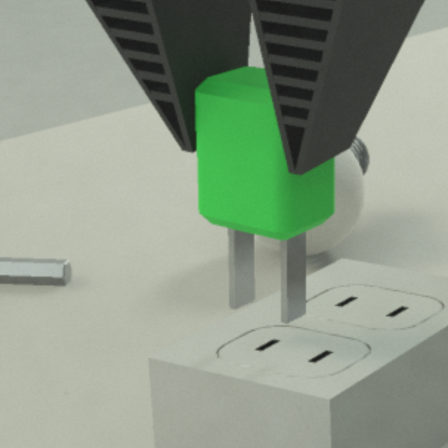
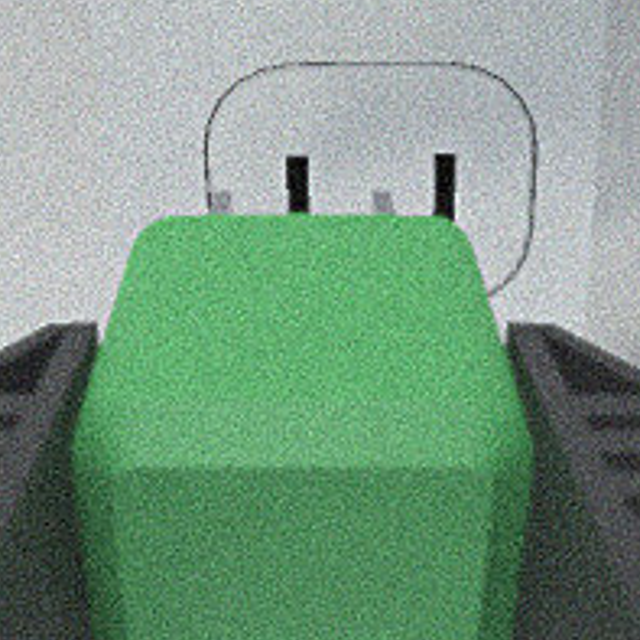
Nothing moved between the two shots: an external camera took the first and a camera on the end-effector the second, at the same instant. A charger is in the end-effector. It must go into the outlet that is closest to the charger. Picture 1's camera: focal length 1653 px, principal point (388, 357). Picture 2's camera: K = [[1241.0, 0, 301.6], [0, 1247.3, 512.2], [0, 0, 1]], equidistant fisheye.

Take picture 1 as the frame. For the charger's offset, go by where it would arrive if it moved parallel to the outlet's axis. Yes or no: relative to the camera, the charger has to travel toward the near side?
Yes
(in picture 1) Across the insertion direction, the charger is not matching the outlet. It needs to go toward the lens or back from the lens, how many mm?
Toward the lens, 3 mm.
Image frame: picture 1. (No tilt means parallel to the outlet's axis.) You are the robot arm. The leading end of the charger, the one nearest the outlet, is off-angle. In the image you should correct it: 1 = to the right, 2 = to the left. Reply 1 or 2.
1
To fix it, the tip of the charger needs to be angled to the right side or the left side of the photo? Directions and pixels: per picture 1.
It needs to be angled to the right side.
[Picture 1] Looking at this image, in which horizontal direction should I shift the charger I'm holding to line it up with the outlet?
To the right.
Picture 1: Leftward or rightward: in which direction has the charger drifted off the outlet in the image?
Leftward
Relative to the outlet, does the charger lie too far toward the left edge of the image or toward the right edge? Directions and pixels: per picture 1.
It lies too far toward the left edge.
